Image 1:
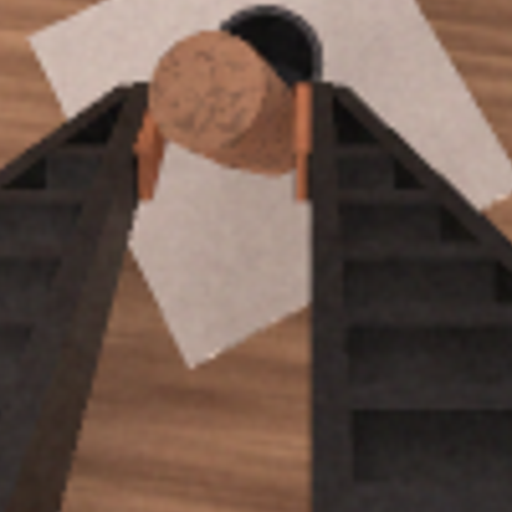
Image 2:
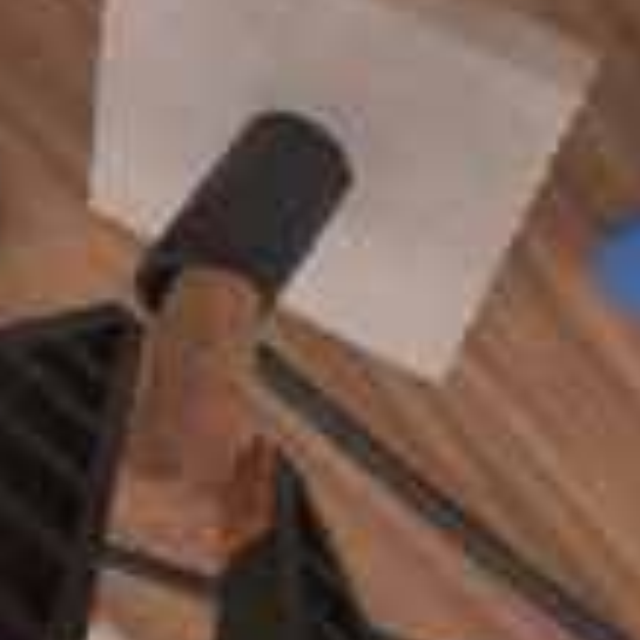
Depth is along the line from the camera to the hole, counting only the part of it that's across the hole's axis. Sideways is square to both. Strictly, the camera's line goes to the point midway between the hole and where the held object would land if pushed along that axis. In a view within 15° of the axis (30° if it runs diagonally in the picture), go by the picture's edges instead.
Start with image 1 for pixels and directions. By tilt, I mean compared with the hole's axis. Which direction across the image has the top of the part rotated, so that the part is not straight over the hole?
Left
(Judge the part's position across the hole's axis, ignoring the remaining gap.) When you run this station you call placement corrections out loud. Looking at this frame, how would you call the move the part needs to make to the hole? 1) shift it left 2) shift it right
1
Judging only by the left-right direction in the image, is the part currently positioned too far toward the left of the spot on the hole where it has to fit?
No
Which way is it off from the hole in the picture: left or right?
Right
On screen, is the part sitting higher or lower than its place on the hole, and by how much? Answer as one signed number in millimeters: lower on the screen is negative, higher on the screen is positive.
-13 mm
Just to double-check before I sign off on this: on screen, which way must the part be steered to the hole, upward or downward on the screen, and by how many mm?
Upward, 13 mm
